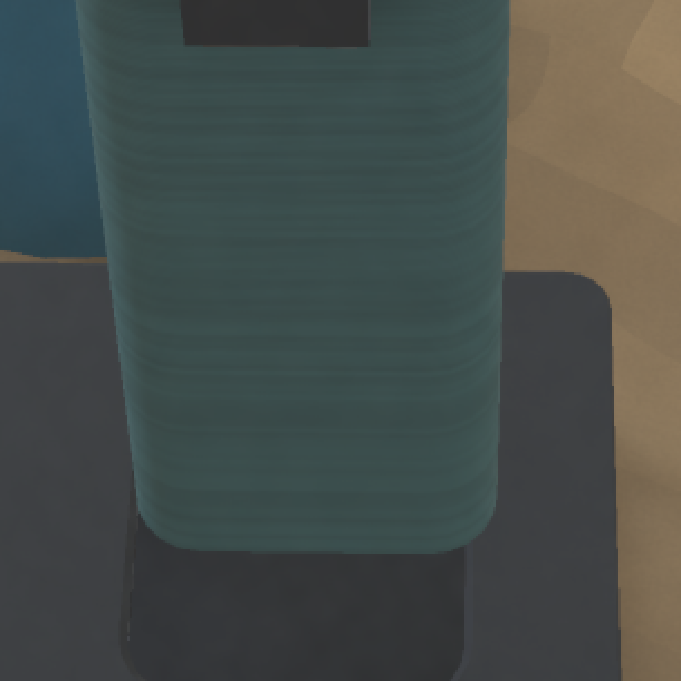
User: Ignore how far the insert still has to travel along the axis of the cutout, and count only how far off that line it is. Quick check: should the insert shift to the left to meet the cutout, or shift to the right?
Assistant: It should shift to the left.

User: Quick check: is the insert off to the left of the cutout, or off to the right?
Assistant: It's off to the right.

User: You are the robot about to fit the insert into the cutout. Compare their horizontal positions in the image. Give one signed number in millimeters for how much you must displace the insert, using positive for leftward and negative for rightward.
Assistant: +2.9 mm

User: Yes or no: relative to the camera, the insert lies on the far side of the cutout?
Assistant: No

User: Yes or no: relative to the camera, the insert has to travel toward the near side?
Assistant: No

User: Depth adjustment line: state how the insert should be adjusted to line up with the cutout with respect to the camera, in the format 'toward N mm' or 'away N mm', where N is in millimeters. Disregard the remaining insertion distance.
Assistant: away 3.9 mm
